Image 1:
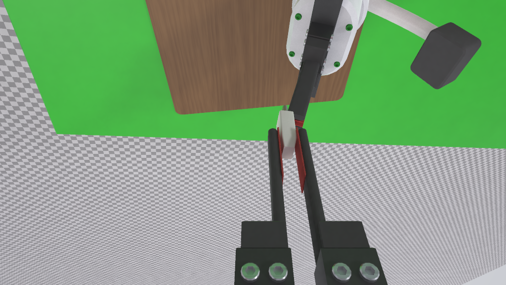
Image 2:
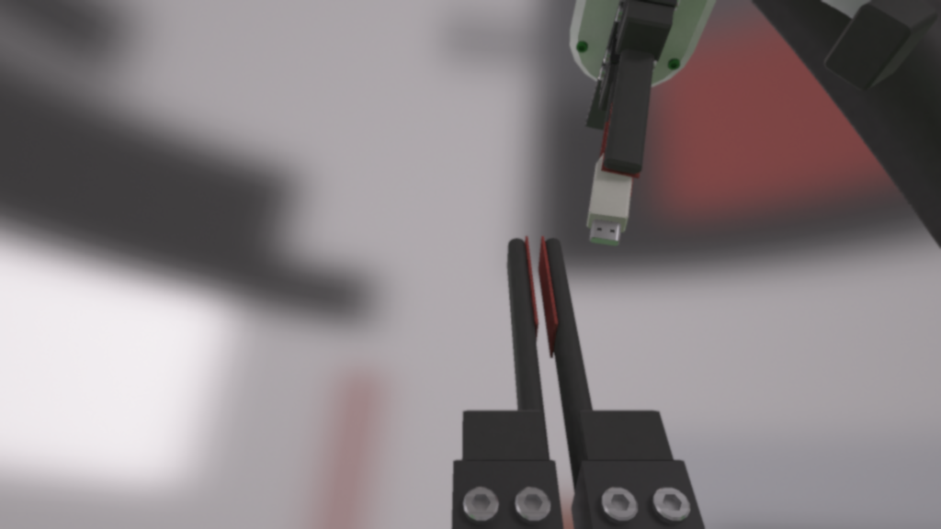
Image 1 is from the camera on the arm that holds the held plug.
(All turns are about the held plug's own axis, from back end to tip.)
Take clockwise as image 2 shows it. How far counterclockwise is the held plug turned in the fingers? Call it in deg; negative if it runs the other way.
7
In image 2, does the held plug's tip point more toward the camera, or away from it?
Toward
